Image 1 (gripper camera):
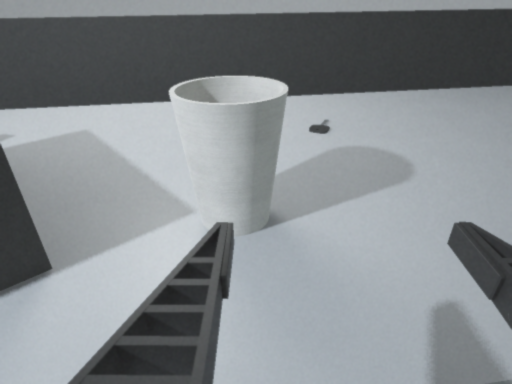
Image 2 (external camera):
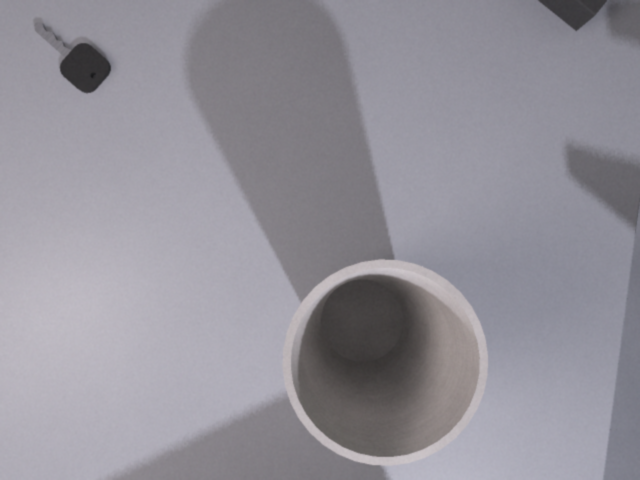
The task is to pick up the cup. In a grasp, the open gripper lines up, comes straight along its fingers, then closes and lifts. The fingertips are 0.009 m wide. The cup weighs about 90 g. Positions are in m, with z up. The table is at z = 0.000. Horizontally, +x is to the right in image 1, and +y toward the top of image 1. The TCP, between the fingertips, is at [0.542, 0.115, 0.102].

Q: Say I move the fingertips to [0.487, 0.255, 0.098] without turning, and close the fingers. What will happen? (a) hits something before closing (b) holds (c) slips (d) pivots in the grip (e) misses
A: a

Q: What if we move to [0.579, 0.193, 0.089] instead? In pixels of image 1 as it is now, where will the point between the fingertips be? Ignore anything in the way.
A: [374, 166]

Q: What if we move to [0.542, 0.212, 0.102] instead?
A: [305, 132]

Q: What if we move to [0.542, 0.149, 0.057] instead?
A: [316, 263]

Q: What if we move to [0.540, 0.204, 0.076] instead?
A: [301, 177]

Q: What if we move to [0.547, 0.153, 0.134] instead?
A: [341, 109]

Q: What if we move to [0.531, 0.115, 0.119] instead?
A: [311, 190]

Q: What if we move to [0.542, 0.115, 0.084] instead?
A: [335, 272]
